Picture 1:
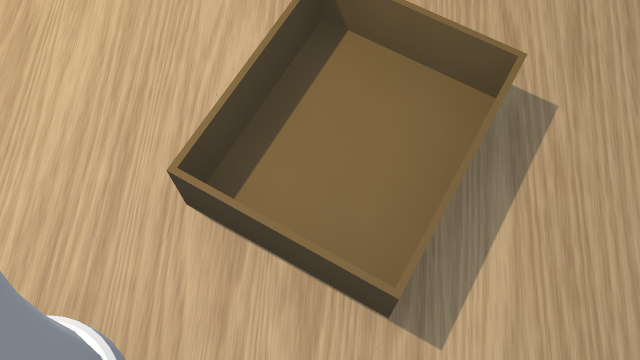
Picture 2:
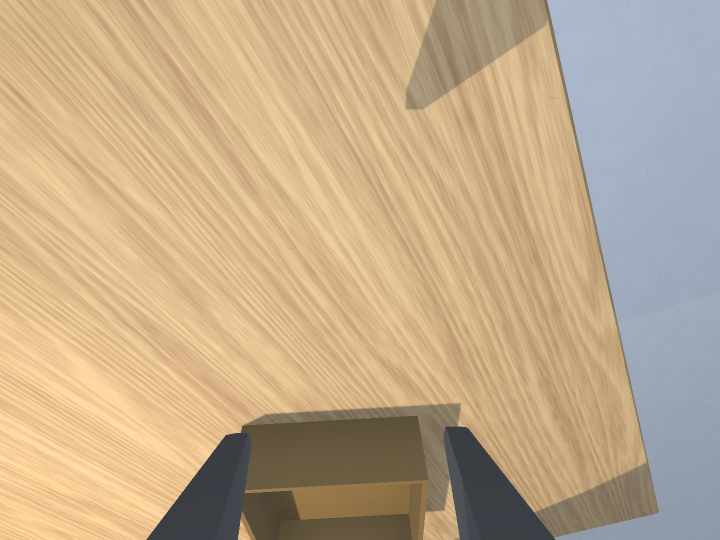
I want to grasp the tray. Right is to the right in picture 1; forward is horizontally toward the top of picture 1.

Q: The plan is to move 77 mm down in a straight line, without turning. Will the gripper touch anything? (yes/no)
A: no
